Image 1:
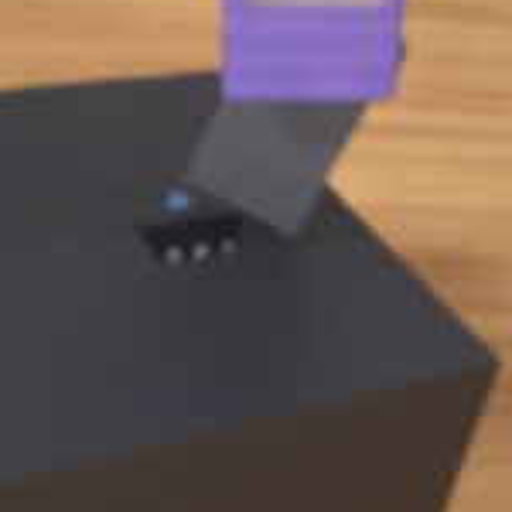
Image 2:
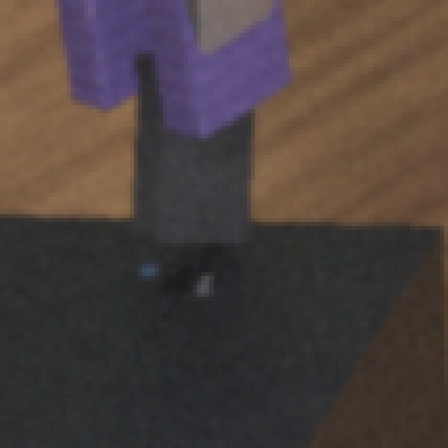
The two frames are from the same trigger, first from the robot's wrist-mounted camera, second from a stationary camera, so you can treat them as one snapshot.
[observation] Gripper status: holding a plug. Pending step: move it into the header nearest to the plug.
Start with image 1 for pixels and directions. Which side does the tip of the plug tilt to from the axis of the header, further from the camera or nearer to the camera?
nearer
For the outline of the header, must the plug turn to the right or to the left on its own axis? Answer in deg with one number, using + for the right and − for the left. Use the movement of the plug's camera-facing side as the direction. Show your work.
Across its tip, its midline runs from (186, 170) to (295, 228)
Matched to the header, that would run from (191, 192) to (287, 206)
So it's rolled about 41° to the left
=> 41
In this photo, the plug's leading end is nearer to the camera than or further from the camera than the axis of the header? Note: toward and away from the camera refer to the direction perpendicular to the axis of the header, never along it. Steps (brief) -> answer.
Image 1: tip at (240, 199), header at (205, 235)
Image 2: tip at (189, 242), header at (199, 274)
Let g be the gap along the axis, d the offset away from image 1's camera, and s the offset to the right in image 1
s ≈ 2.6 mm
In image 1 it looks 4.1 mm out along the axis: 0.83 g + 0.56 d - 0.01 s = 4.1
In image 2 it looks -0.9 mm across the axis (right is positive): -0.62 d + 0.79 s = -0.9
Solving: g = 1.8 mm, d = 4.8 mm
=> further
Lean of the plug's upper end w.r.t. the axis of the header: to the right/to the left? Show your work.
Tip at (240, 199)
10 mm back along its center line: (287, 113)
If it were straight, that would be at (261, 110)
The difference has a component of 27.2 px to the right
At about 10.72 px/mm, that's 27.2 / 10.72 = 2.5 mm
Its upper end leans asin(2.5 / 10) = 14° that way, so its tip points to the left
=> right
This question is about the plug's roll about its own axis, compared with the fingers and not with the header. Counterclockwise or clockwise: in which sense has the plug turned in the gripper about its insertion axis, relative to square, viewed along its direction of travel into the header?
Clockwise
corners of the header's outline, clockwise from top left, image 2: (188, 254), (239, 255), (210, 294), (158, 292)
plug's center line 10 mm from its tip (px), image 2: (193, 152)
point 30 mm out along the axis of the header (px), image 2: (182, 10)
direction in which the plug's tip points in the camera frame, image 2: [-0.04, 0.99, 0.10]
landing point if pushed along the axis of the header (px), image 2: (190, 258)
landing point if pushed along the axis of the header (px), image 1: (237, 215)
